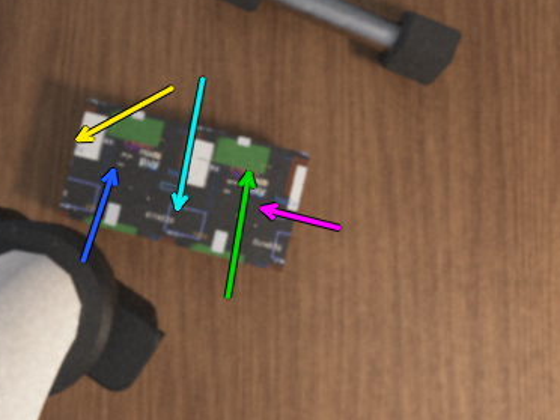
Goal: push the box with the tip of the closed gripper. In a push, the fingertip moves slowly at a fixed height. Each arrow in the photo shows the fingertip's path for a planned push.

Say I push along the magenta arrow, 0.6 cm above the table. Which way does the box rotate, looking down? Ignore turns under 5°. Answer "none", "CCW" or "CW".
none
